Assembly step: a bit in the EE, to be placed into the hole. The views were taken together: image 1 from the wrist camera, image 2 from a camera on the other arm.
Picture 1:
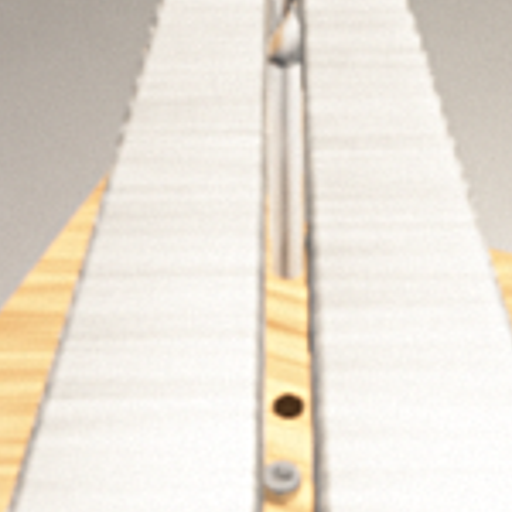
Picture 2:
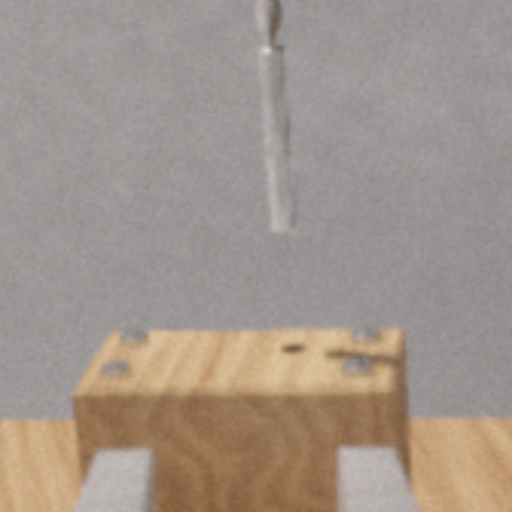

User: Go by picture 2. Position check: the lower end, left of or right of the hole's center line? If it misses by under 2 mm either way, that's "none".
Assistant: none
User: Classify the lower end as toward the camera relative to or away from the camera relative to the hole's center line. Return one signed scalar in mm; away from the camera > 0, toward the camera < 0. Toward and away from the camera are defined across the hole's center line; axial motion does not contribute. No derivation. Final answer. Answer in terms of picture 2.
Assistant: 0.0
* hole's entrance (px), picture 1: [288, 406]
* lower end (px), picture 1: [287, 270]
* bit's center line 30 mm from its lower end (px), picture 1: [284, 35]
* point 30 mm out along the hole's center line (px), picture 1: [286, 185]
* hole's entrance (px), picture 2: [293, 348]
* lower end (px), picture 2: [284, 230]
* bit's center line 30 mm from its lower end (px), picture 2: [270, 28]
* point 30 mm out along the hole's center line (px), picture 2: [280, 155]
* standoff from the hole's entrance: 18.6 mm
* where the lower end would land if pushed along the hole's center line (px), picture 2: [292, 349]
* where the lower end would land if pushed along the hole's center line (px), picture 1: [288, 405]
